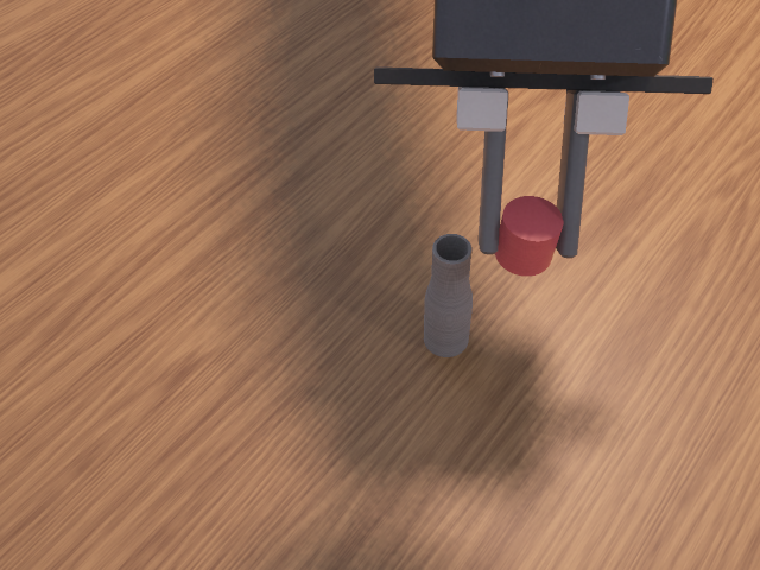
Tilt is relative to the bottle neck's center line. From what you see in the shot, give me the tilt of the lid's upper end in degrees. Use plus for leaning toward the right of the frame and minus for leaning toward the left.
3°

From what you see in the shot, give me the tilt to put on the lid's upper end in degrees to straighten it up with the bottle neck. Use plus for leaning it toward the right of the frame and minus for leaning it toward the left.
-3°

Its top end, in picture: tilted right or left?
right

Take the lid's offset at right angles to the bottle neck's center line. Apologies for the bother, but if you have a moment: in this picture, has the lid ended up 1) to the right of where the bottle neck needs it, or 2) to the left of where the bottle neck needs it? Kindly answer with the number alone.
1

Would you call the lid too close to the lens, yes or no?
Yes
